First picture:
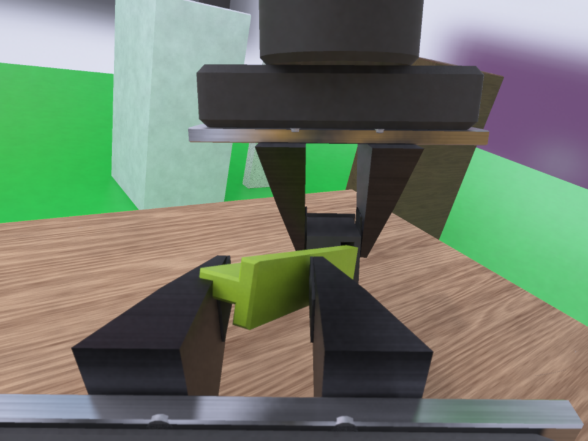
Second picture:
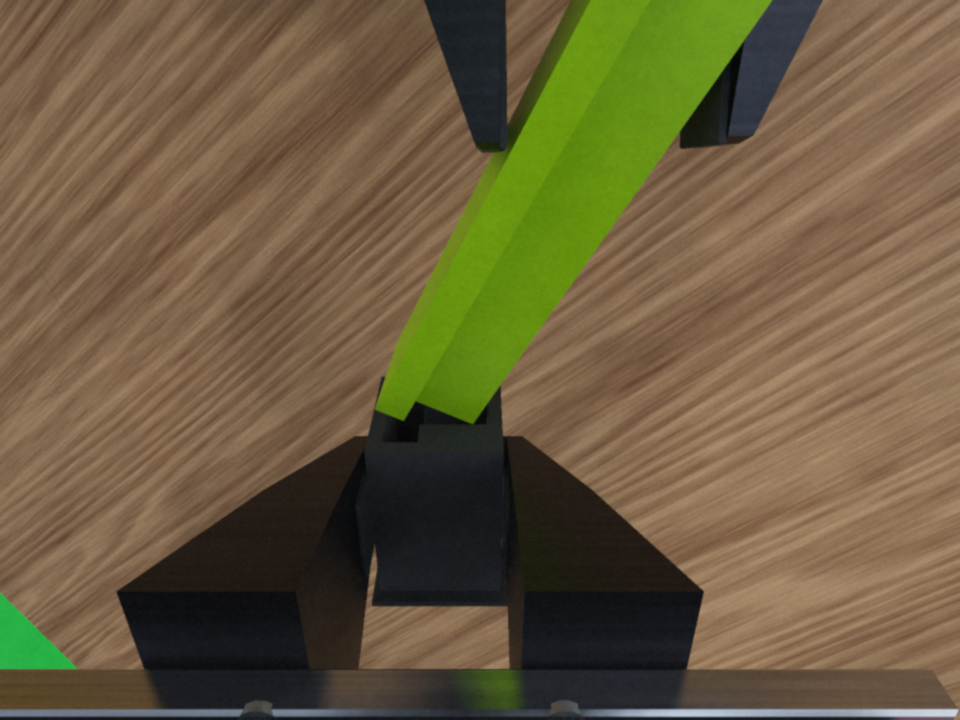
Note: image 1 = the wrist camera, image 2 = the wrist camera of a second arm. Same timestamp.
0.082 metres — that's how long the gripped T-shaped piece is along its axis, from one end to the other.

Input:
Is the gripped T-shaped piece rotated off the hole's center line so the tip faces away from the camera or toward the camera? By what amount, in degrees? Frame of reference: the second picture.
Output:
Away, 17 degrees

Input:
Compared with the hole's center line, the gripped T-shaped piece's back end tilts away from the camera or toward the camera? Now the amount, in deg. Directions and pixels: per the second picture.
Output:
Toward, 17 degrees

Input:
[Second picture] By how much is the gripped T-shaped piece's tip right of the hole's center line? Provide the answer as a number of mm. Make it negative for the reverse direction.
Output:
-1.3

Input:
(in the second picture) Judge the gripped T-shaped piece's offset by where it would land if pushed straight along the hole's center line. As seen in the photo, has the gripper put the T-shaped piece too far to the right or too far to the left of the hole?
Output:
It has put it too far to the left.

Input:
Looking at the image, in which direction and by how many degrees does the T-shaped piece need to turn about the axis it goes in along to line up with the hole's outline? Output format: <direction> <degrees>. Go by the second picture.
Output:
counterclockwise 5

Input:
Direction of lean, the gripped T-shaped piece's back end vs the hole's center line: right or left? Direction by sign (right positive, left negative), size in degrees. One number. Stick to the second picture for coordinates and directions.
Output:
23
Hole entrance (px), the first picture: (333, 261)
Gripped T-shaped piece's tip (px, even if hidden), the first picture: (336, 263)
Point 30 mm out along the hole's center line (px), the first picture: (338, 290)
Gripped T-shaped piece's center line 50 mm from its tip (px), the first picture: (282, 275)
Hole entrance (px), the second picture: (437, 410)
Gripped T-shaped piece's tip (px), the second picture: (429, 394)
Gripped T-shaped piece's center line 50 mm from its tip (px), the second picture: (571, 161)
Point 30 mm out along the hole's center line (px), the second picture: (431, 255)
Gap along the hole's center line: 3.9 mm
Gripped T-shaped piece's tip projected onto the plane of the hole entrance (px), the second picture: (430, 413)
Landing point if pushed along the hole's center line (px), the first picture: (335, 260)
